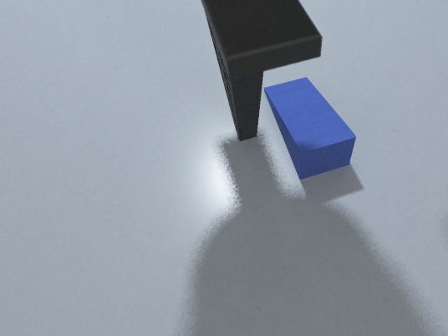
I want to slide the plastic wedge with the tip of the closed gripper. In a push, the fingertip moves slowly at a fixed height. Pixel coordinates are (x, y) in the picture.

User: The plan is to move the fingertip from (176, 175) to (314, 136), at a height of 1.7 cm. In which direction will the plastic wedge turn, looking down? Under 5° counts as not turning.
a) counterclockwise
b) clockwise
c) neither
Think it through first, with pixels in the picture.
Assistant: In the picture, it goes mostly right.
The center of mass is at (309, 127). Projected to the push's height, it's at (310, 114).
The push's line passes below the center of mass.
Pushing right, below the center of mass, turns it counterclockwise.
Answer: a
